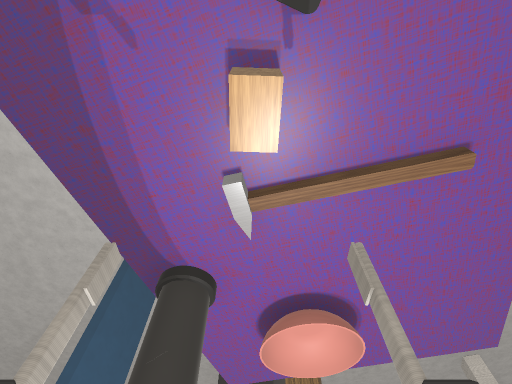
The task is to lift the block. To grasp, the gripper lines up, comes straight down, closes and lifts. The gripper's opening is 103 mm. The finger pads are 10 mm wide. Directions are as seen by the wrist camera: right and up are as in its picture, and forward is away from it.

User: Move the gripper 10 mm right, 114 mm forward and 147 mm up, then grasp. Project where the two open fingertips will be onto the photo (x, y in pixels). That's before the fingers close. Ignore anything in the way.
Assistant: (197, 54) and (315, 53)

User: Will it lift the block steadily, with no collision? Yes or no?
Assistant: No
